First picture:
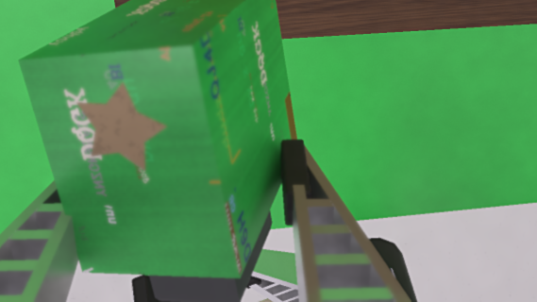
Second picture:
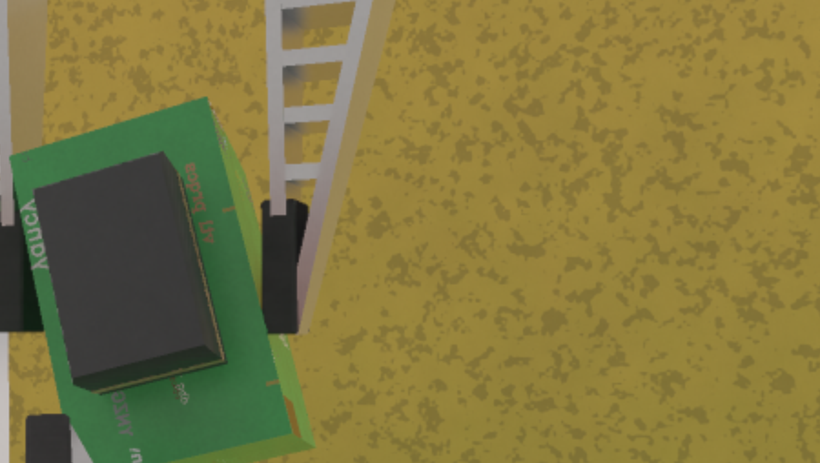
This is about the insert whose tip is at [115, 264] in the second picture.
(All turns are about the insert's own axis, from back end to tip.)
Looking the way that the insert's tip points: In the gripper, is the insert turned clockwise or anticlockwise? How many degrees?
Clockwise, 16°
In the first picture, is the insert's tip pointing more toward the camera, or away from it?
Away
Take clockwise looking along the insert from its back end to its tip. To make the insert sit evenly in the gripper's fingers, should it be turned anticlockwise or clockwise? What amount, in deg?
Anticlockwise, 16°
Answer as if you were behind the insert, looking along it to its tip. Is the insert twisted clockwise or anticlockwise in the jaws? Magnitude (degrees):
Clockwise, 16°
